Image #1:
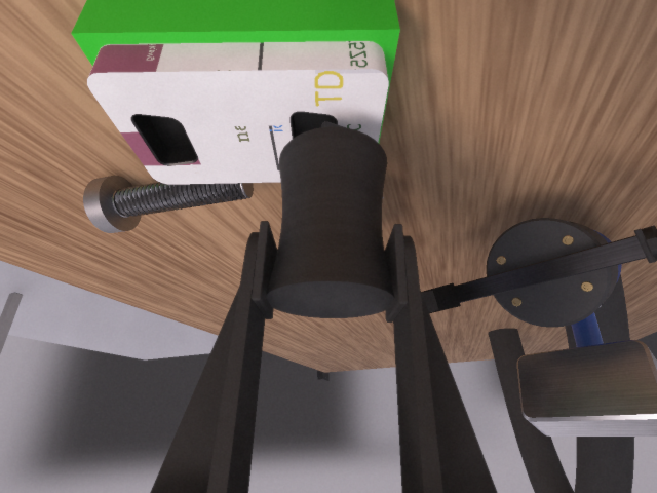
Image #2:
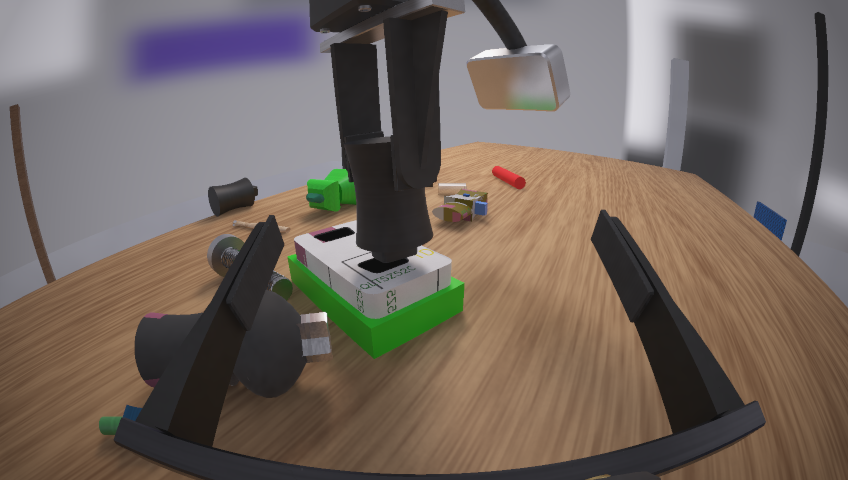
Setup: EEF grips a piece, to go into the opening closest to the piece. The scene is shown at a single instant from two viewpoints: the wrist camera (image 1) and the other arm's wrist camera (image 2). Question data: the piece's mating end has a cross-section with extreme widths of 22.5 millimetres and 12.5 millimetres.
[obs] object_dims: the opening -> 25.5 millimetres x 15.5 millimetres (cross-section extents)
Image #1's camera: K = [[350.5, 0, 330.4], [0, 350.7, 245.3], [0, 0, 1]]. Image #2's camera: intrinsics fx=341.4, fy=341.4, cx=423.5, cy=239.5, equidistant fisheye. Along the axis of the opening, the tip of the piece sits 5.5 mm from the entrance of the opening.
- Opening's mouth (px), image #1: (314, 139)
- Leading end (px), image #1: (333, 145)
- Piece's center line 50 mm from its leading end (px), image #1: (330, 277)
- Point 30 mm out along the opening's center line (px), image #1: (316, 207)
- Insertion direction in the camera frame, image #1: [-0.03, -0.89, 0.45]
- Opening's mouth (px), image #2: (384, 262)
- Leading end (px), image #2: (396, 255)
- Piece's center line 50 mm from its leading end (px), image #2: (387, 155)
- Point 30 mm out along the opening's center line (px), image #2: (382, 206)
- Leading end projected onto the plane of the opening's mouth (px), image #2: (396, 264)
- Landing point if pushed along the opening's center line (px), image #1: (332, 133)
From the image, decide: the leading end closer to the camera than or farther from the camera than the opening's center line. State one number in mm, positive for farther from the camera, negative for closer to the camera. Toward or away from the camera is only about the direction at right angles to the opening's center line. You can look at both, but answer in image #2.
-3.7
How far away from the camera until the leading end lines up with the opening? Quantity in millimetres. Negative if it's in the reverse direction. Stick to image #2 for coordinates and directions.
3.7
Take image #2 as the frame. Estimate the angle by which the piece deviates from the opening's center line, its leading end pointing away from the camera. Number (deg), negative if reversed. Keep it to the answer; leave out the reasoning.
-1
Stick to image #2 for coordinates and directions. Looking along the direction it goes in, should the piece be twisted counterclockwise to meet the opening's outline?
Yes.
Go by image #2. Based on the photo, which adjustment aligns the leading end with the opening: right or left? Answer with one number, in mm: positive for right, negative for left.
-6.1
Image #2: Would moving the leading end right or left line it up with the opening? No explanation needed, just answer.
Left
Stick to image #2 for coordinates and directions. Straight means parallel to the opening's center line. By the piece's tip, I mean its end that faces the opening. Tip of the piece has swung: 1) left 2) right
2
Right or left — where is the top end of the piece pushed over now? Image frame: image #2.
It is pushed over to the left.
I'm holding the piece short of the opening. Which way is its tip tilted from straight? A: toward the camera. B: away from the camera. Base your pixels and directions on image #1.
A
